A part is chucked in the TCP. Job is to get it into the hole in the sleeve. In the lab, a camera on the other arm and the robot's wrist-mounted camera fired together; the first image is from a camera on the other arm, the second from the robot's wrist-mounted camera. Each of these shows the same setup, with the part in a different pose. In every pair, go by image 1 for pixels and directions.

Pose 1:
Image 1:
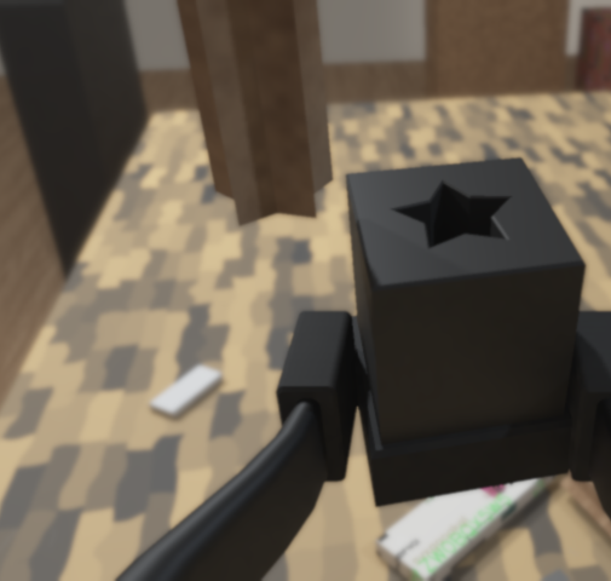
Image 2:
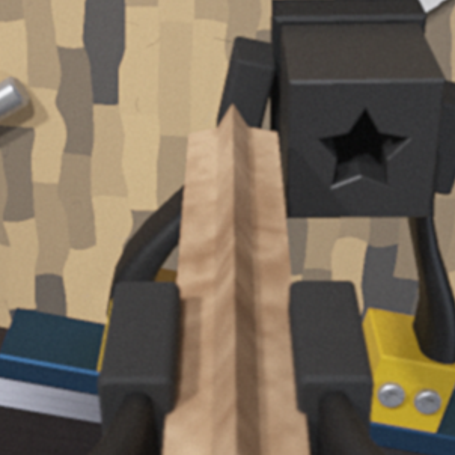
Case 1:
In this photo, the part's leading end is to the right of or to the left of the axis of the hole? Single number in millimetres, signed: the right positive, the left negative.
-22
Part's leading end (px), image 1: (276, 195)
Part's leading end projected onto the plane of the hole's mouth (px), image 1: (279, 218)

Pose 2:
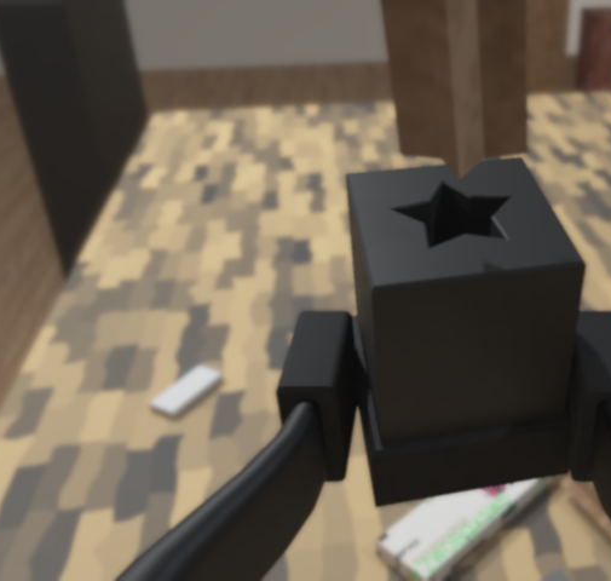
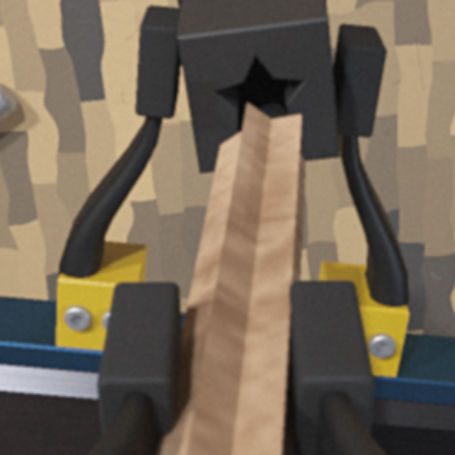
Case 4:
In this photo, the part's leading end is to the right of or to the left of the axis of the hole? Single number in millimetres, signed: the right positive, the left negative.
1
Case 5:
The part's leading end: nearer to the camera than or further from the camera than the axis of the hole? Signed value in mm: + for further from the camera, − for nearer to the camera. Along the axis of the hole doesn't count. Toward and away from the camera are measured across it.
-2
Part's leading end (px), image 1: (465, 143)
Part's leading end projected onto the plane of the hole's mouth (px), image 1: (463, 224)

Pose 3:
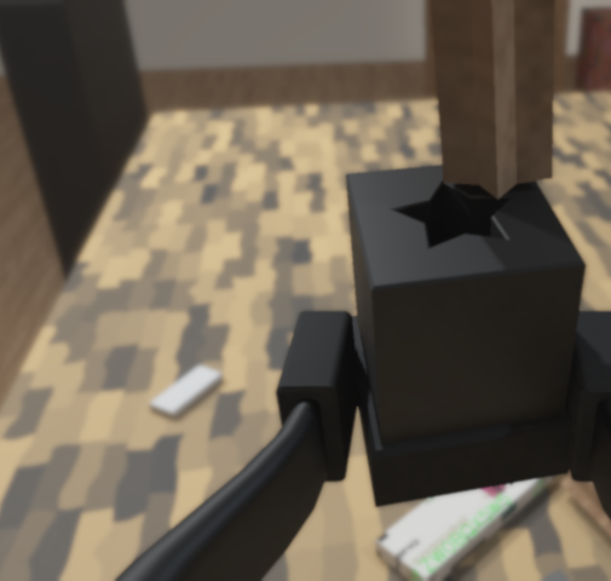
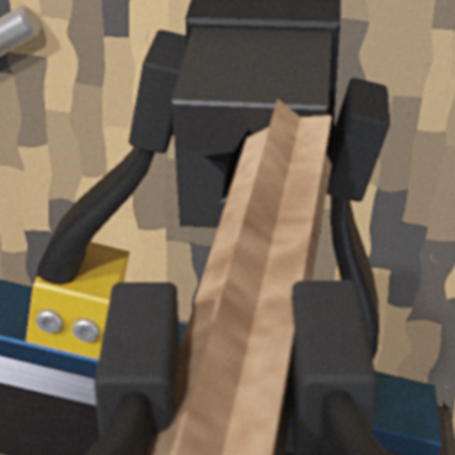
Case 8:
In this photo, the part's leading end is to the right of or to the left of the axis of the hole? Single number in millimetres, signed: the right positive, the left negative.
5
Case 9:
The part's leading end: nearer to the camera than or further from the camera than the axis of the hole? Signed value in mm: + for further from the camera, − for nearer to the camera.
9
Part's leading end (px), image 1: (497, 172)
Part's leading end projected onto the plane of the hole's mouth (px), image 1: (497, 178)

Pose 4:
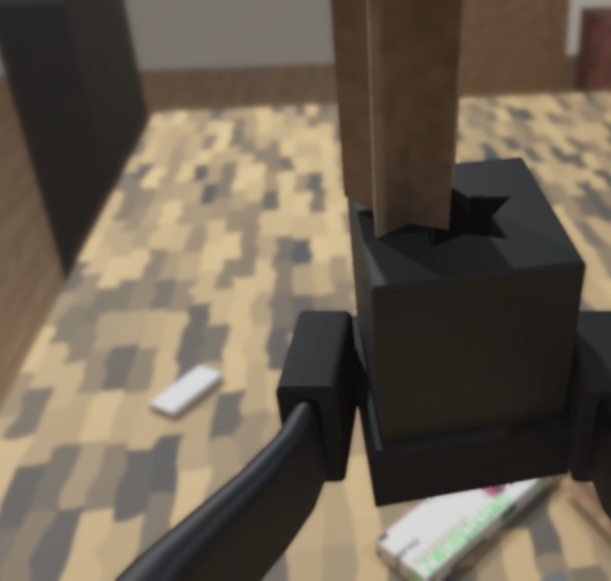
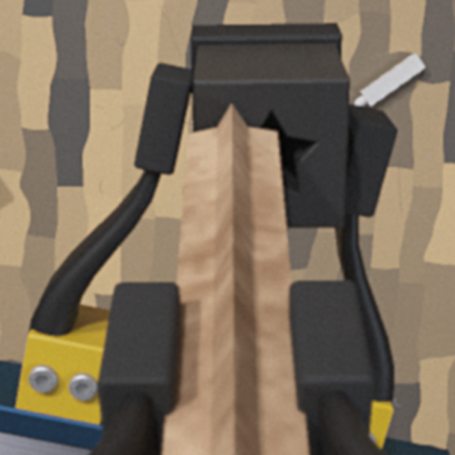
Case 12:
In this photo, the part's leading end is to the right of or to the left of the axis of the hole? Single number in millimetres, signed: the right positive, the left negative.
-7
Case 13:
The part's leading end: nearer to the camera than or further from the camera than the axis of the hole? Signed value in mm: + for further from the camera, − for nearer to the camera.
1
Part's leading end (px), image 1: (403, 201)
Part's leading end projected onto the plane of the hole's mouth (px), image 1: (403, 208)

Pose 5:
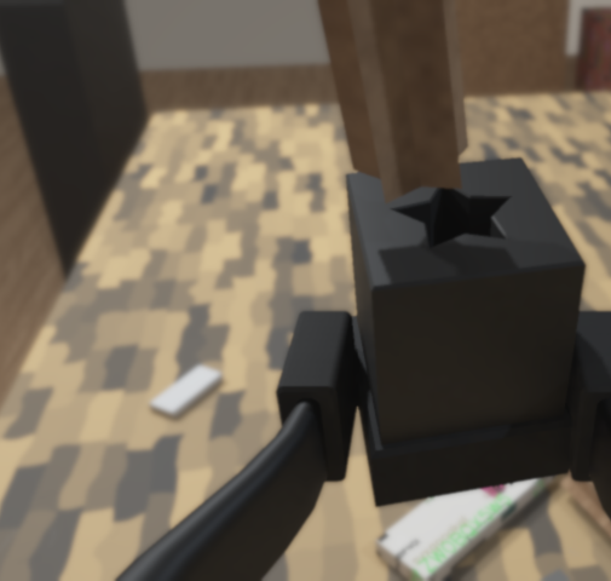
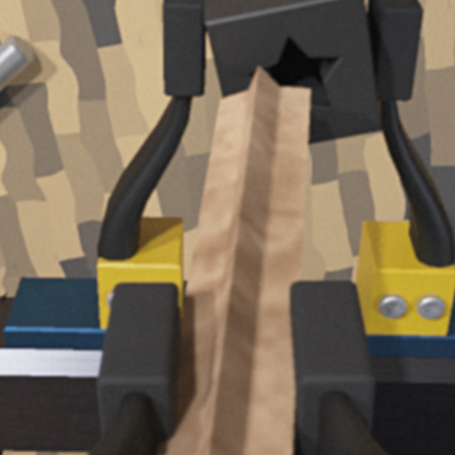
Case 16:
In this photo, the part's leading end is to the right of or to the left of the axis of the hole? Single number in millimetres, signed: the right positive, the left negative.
-5
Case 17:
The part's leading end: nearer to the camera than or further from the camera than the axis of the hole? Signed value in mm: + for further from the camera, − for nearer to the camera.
-1
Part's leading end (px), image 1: (414, 168)
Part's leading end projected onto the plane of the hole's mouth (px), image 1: (415, 217)

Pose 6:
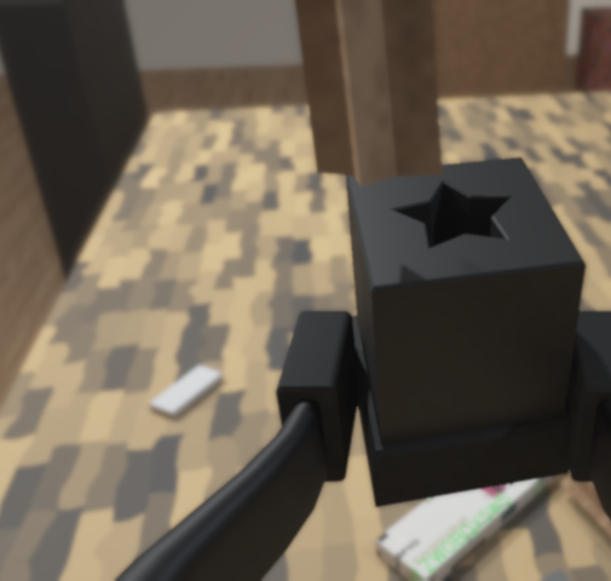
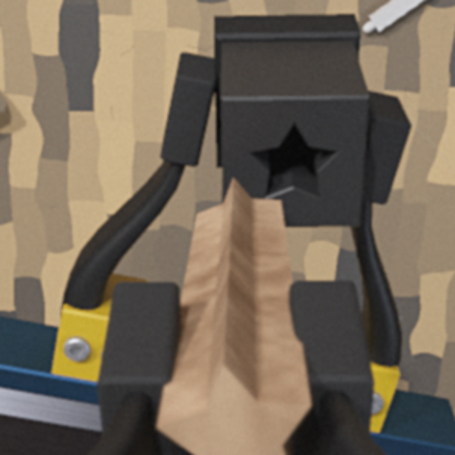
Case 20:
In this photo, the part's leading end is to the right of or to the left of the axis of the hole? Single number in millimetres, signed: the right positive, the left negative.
-8
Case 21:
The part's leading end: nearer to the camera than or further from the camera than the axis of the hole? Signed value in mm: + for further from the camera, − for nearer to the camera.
-7
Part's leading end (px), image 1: (385, 168)
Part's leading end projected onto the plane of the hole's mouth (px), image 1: (388, 244)
